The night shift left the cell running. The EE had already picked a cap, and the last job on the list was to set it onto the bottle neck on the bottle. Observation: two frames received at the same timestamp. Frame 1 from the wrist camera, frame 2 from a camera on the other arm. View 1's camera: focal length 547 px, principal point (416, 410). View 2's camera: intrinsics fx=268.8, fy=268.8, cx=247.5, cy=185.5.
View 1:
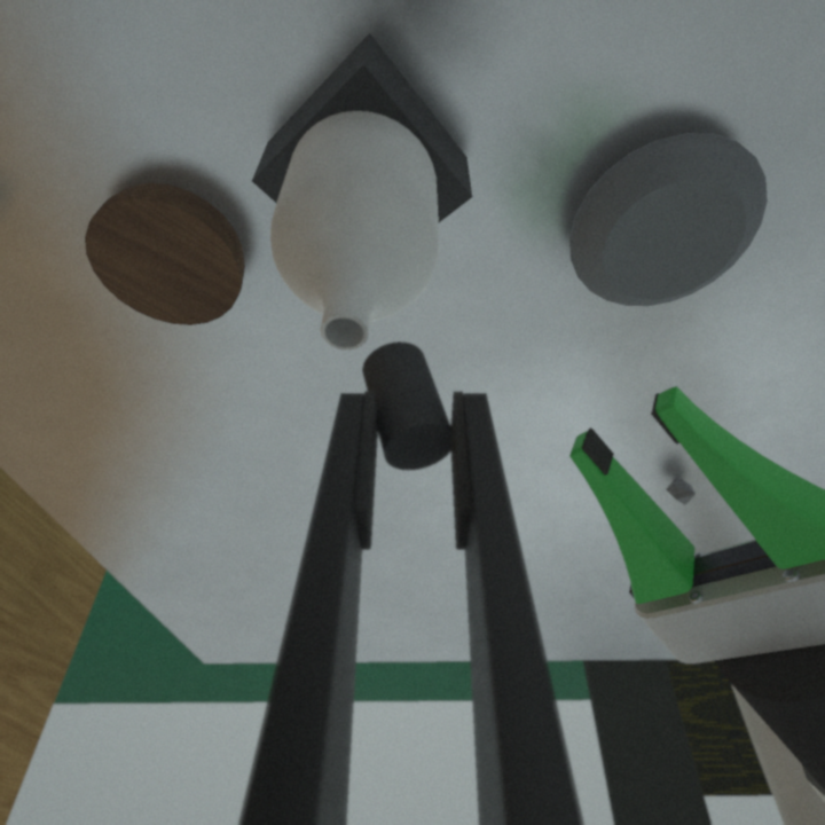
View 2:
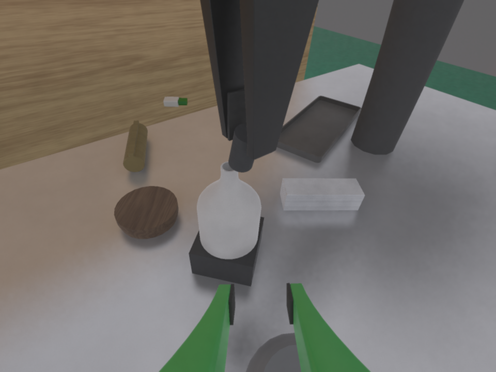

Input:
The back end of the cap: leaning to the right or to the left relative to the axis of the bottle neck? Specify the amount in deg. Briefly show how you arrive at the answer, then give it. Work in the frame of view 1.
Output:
Leading end at (393, 365)
20 mm back along its center line: (410, 419)
If it were straight, that would be at (391, 421)
The difference has a component of 19.0 px to the right
At about 3.94 px/mm, that's 19.0 / 3.94 = 4.8 mm
Its back end leans asin(4.8 / 20) = 14° that way, so its leading end points to the left
Answer: right, 14°
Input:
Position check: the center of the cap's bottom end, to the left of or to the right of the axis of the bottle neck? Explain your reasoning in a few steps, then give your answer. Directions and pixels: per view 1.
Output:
Leading end at (393, 365), bottle neck at (344, 333)
Gap along the axis ≈ 12.9 mm
Pushed straight on, it lands at (395, 334)
Its miss has a component of 50.5 px to the right
Scale that way ≈ 3.44 px/mm
Offset = 50.5 / 3.44 = 14.7 mm
Answer: right
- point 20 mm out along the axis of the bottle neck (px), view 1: (338, 382)
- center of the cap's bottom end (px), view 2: (240, 163)
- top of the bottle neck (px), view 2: (229, 166)
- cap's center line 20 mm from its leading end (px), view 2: (245, 143)
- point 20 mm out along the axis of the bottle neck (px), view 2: (229, 145)
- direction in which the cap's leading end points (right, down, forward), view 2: [-0.19, 0.58, 0.79]
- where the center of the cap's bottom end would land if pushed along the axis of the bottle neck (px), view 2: (239, 176)
